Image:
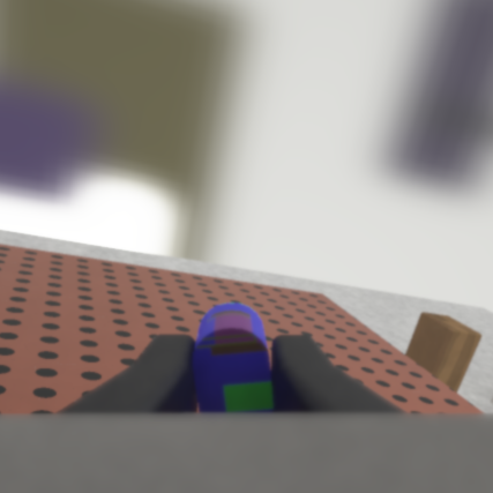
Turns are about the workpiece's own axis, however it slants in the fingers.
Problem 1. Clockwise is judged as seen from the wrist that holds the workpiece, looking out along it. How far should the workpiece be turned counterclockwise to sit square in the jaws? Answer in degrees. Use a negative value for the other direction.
-5

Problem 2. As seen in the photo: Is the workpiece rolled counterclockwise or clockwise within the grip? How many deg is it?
counterclockwise, 5°

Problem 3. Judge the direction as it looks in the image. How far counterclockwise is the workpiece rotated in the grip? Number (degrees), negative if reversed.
5
